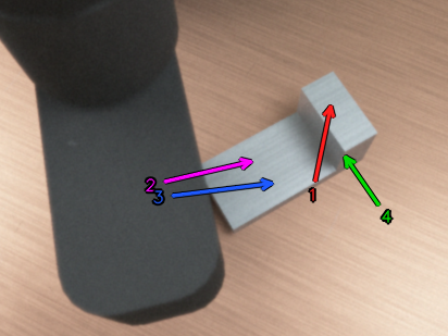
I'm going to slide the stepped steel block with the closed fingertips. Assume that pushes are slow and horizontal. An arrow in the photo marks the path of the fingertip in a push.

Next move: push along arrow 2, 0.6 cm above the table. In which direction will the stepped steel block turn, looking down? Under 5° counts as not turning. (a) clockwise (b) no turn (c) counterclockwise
b
